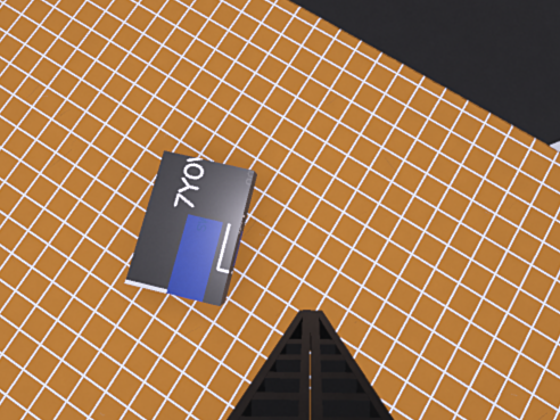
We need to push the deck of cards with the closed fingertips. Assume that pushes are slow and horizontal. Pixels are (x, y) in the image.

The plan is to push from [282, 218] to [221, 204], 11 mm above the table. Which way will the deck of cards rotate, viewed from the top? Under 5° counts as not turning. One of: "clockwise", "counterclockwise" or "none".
counterclockwise

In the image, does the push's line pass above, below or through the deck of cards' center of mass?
Above it

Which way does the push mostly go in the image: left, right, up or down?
left
